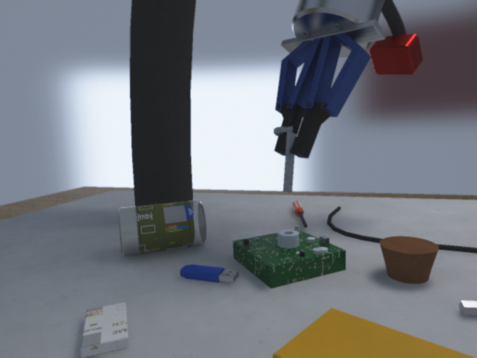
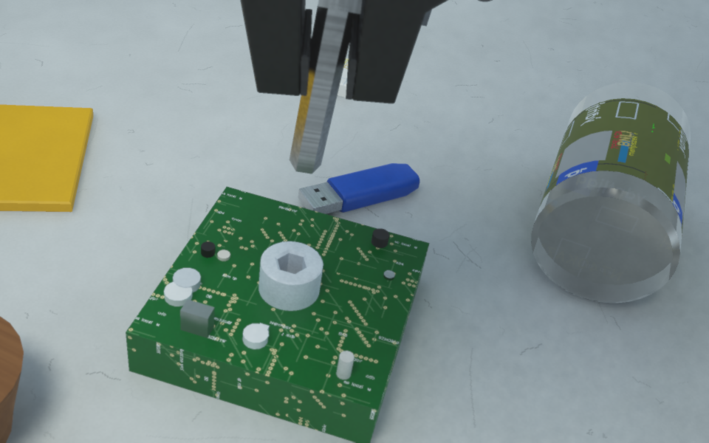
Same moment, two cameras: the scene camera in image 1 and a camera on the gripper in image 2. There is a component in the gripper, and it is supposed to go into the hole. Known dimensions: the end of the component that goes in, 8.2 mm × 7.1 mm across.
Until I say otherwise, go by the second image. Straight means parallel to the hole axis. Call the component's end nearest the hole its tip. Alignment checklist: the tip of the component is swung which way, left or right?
left

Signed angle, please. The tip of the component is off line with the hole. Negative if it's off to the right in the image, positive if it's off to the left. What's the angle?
3.7°

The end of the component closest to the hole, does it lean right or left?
It leans left.

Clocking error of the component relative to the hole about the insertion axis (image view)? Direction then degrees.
CCW 15.0 deg

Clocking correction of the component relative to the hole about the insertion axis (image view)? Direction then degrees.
CW 15.0 deg

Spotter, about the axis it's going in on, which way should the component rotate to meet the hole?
Clockwise

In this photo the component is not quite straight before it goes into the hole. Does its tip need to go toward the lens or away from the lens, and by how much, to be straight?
Toward the lens, 11.3°

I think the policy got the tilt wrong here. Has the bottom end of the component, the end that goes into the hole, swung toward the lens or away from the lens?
away

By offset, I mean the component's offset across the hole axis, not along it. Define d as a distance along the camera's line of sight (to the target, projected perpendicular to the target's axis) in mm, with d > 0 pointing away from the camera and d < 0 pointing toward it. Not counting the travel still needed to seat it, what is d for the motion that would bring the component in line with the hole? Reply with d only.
0.8

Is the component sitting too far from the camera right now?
No

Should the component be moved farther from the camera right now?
Yes
